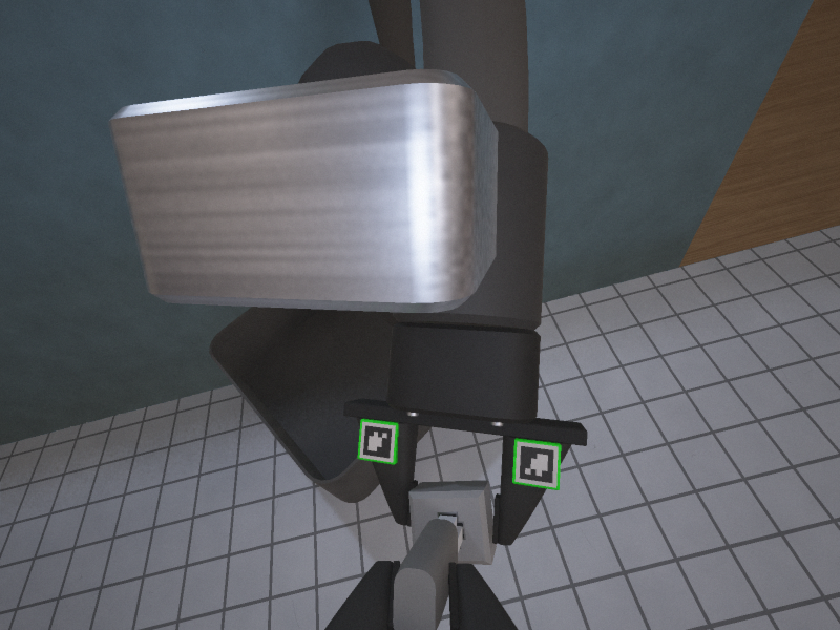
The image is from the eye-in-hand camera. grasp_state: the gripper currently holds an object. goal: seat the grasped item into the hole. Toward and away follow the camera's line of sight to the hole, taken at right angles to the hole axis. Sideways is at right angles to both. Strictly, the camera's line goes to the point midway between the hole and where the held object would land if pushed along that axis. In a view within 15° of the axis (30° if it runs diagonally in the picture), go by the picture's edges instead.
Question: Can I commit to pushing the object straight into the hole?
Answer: Not yet. Swing the object's back end 2° to the left, pivoting on its tip. Turn it 6° anticlockwise, as seen from its back end. Then slide it straight in.
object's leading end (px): (448, 531)
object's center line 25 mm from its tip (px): (435, 558)
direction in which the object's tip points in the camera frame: [0.23, 0.17, 0.96]
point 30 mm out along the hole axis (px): (429, 562)
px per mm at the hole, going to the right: 2.7
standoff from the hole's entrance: 1 mm
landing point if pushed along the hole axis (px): (449, 530)
